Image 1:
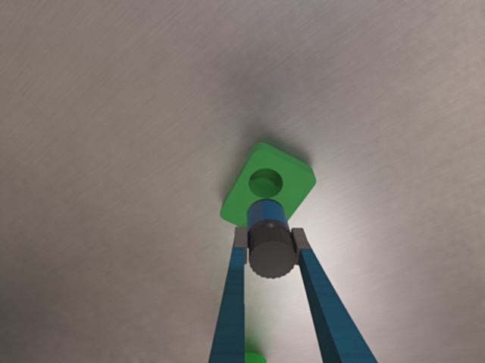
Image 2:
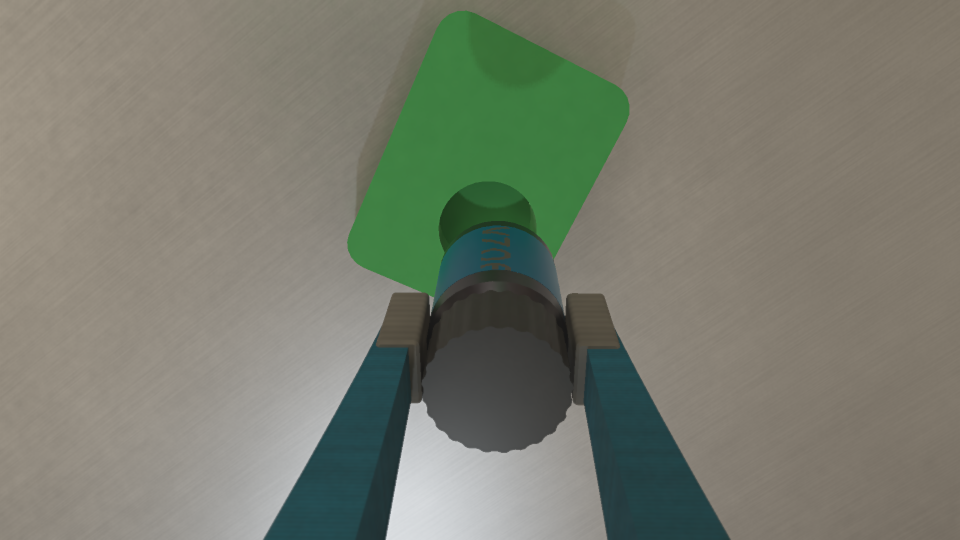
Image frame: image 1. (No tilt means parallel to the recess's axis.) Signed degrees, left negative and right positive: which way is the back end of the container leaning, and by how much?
+4°
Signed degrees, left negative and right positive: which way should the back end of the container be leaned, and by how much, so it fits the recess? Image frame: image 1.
-4°
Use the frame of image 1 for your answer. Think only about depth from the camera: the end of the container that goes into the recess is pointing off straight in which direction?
Away from the camera
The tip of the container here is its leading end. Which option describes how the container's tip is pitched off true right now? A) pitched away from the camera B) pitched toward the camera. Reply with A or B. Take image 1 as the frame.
A
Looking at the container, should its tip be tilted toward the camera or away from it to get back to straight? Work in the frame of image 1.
toward
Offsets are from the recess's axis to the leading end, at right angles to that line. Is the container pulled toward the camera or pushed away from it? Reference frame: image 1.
pushed
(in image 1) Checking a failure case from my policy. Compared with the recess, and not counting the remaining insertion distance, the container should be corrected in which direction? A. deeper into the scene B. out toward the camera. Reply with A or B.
B
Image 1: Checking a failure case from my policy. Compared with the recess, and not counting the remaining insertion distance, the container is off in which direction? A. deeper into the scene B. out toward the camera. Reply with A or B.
A
